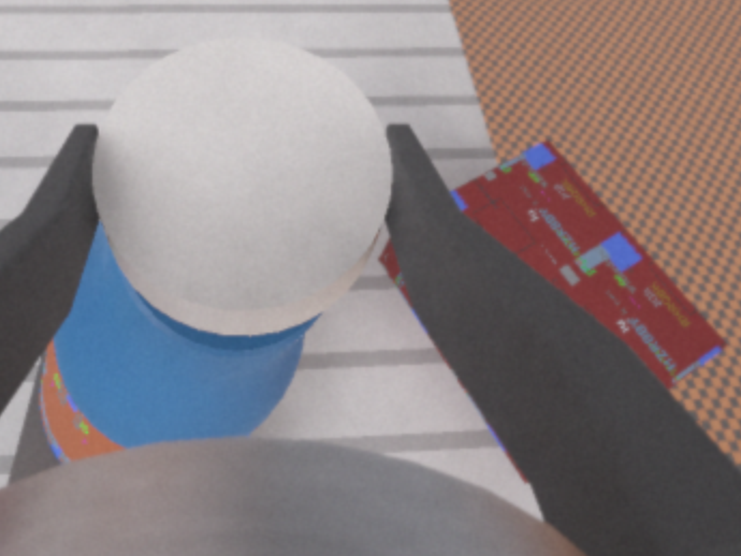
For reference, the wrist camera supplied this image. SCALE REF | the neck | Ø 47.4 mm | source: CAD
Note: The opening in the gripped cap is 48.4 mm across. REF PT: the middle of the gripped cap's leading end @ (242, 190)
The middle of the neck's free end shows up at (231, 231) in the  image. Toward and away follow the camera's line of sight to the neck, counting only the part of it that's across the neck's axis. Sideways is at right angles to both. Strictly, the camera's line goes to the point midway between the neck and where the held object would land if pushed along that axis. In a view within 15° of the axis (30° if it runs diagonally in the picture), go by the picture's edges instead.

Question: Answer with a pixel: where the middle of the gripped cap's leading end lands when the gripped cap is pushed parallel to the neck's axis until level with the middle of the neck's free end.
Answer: (221, 228)
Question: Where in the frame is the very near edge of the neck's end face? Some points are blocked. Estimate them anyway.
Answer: (173, 331)
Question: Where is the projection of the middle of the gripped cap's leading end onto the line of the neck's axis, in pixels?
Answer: (253, 194)
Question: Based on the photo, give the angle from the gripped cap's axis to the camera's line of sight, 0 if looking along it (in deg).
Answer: 25
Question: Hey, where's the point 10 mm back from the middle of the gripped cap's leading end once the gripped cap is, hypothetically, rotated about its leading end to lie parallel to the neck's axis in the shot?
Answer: (255, 166)
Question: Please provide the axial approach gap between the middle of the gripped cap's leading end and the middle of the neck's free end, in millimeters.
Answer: 17.9
